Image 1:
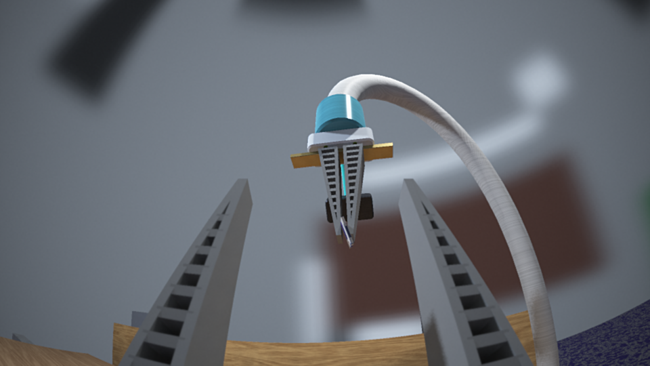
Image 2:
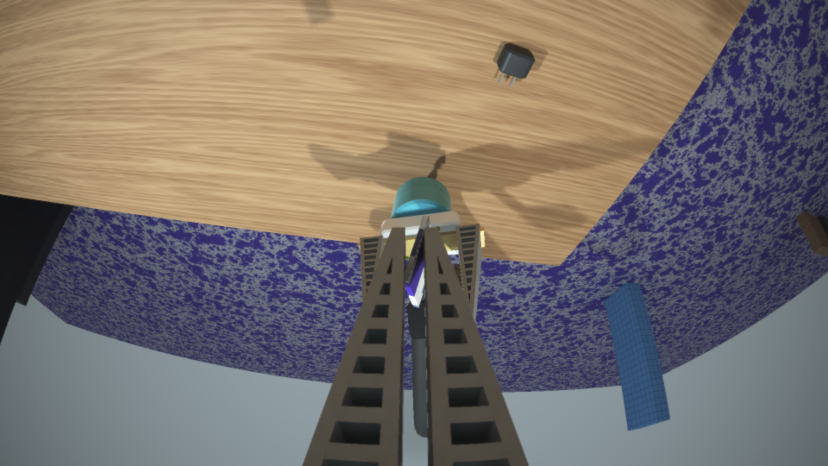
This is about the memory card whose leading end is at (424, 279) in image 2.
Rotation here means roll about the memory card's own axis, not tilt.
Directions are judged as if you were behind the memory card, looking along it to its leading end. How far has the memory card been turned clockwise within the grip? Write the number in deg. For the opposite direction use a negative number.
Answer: 17

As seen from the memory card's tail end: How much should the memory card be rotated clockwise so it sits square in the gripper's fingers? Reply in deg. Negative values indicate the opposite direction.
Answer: -17

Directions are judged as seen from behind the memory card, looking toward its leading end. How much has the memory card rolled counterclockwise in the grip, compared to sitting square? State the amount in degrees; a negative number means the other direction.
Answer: -17

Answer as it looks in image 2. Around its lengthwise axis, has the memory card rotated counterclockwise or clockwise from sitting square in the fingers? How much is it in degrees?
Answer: 17 deg clockwise
